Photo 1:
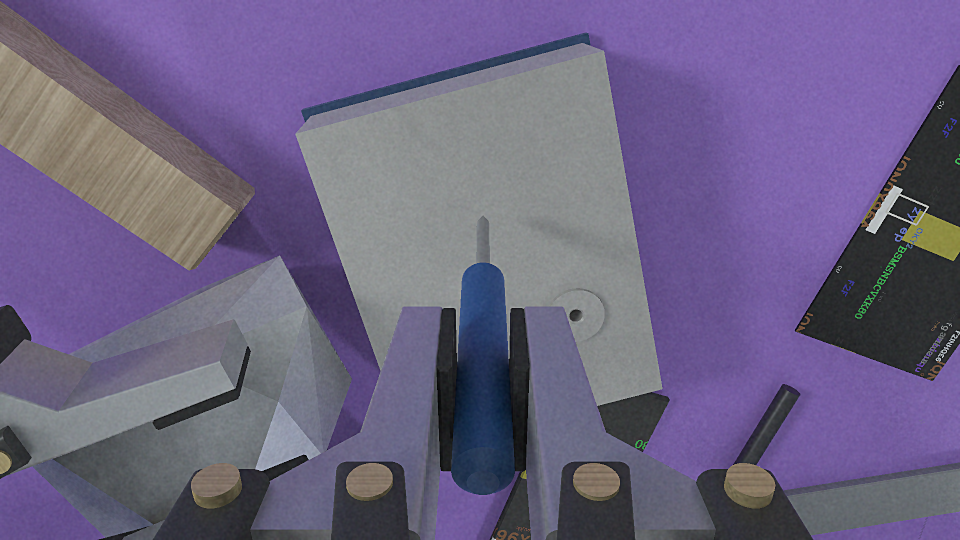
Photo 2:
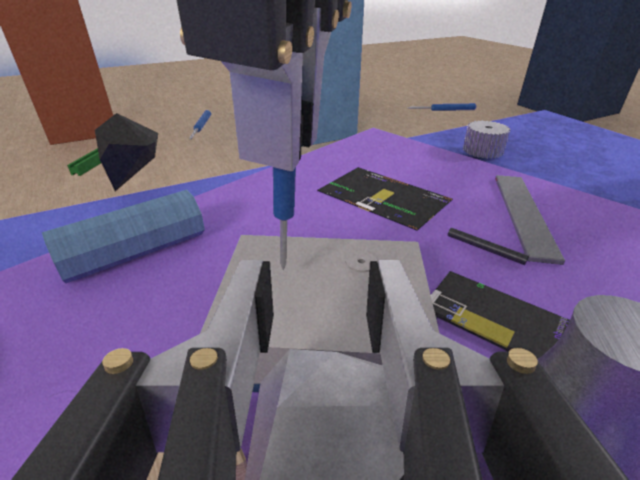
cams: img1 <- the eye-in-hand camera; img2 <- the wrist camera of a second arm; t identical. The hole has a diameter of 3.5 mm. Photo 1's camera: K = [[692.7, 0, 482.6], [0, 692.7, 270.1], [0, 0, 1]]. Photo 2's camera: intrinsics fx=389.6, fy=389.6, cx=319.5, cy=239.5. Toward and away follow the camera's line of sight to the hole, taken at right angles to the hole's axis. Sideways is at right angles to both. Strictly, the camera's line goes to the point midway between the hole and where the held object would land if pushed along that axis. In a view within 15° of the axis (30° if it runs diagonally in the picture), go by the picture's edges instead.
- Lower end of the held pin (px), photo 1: (483,216)
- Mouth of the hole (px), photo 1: (576,316)
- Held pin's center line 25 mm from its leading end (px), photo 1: (483,266)
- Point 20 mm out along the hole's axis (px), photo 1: (593,354)
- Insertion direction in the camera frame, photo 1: [-0.08, -0.38, 0.92]
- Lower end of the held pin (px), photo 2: (283,270)
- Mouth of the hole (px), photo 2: (361,260)
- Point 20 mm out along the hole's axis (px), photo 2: (364,224)
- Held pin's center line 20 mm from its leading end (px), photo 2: (283,235)
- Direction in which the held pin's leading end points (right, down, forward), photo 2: [-0.07, 0.75, 0.66]
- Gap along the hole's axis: 0.0058 m
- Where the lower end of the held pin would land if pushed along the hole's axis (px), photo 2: (284,280)
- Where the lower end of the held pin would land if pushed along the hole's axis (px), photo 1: (481,208)

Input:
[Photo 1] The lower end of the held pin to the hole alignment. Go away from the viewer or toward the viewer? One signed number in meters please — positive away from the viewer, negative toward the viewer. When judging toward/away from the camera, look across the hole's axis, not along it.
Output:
0.0361

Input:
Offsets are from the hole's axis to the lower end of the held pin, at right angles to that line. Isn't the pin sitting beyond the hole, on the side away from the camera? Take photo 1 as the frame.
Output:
No

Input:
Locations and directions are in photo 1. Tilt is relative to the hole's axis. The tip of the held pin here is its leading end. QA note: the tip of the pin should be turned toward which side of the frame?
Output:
Left

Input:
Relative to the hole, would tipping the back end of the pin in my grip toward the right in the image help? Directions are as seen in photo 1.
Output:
Yes

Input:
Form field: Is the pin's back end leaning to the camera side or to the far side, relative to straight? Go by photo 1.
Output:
The back end leans 4° to the far side.

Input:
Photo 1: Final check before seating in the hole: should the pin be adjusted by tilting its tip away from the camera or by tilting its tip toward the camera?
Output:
It should be adjusted by tilting its tip 4° away from the camera.

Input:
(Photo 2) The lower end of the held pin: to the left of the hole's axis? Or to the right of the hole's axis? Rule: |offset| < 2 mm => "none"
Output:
Left
